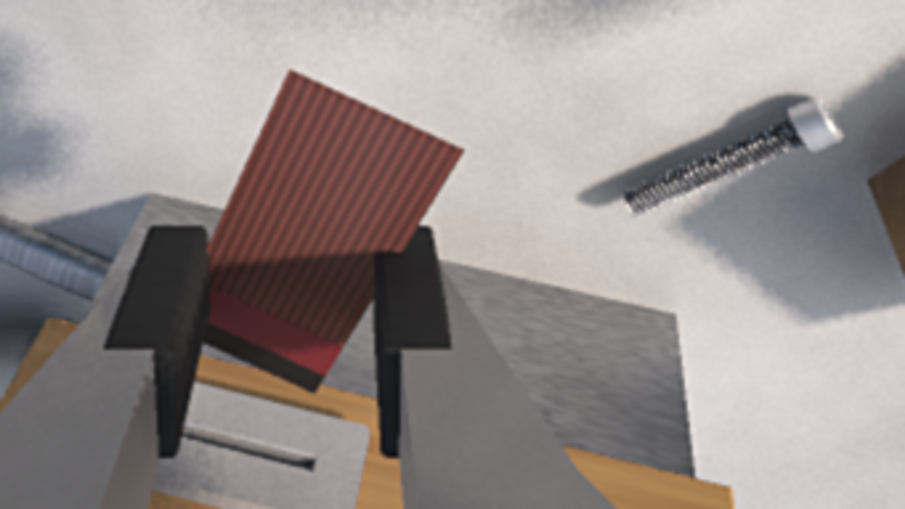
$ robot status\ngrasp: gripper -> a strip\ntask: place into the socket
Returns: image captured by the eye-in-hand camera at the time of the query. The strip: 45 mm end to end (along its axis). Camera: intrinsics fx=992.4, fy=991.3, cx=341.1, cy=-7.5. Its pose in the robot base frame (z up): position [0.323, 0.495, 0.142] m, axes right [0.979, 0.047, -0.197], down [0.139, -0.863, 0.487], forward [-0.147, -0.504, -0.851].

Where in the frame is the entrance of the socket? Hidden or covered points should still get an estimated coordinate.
(233, 442)
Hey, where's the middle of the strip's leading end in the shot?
(242, 359)
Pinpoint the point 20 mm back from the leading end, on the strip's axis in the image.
(296, 259)
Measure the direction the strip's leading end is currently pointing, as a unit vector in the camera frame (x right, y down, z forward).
[-0.37, 0.78, 0.51]
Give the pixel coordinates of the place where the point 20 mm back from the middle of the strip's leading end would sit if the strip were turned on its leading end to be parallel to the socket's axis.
(253, 247)
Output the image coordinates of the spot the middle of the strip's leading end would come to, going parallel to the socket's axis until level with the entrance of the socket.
(236, 426)
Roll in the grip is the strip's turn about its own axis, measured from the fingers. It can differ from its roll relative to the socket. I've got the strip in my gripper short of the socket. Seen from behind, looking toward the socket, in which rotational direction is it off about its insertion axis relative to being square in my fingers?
Clockwise
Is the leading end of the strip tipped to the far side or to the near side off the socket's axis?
Far side
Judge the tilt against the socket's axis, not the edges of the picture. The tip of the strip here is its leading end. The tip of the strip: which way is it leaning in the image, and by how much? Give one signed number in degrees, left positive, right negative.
14.9°
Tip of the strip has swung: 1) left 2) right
1
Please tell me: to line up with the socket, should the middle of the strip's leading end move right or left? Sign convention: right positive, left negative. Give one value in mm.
0
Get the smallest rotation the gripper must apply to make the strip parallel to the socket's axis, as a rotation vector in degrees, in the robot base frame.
[1, 0, 15]
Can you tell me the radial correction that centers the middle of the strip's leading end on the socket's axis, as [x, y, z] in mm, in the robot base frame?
[0.4, 0.0, 2.4]
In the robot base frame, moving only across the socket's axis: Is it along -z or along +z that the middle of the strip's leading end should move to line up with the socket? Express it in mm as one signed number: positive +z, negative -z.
2
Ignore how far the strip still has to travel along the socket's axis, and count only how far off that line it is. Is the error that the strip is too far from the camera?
Yes
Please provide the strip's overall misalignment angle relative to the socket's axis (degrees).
15.1
